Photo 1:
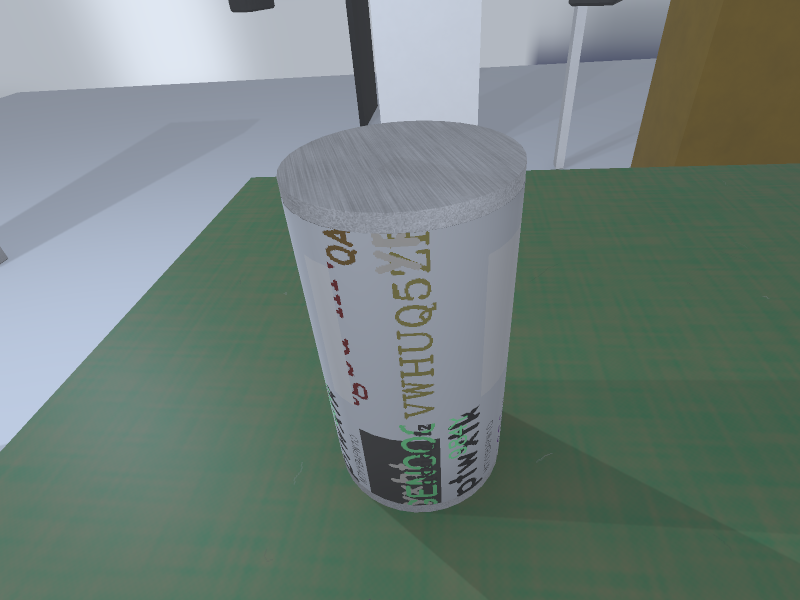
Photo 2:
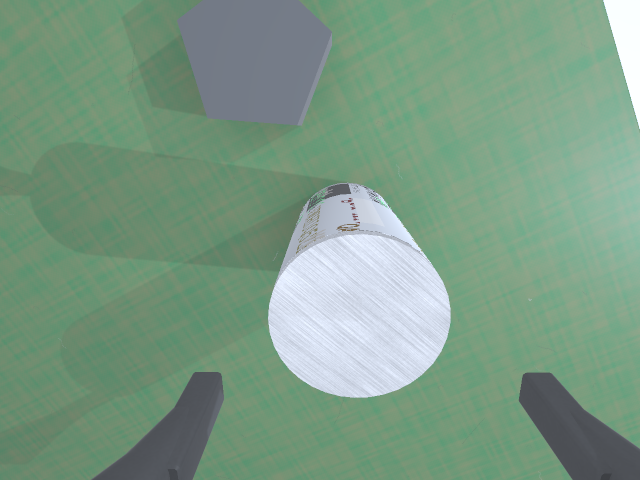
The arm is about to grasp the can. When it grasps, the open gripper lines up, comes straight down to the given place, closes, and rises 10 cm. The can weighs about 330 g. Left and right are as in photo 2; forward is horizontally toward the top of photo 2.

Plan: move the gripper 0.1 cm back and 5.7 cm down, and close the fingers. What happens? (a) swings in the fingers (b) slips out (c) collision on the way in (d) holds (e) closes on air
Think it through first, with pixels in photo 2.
Open fingertips: [260, 300] and [454, 299]
Their height above the table: 9.9 cm
Way in: clear.
The fingers overlap it by 2.3 cm from their tips.
Width at the pads: 6.5 cm
Once gripped, the pads press on it head-on.
Weight: about 330 g
Center of mass: [350, 263], 0.3 cm horizontally from the middle of where it's gripped
The pads can hold that.
Answer: d

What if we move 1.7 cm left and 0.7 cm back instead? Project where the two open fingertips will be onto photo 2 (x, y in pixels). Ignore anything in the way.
[166, 404] and [454, 405]

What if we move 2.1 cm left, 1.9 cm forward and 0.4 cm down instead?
[148, 316] and [446, 315]

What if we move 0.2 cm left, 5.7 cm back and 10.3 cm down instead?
[276, 352] and [416, 352]

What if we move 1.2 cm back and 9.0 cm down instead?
[272, 290] and [432, 289]

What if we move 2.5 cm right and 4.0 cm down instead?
[317, 318] and [536, 317]

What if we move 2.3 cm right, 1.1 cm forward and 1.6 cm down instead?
[306, 324] and [576, 323]

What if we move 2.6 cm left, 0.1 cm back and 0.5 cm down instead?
[140, 378] and [419, 378]
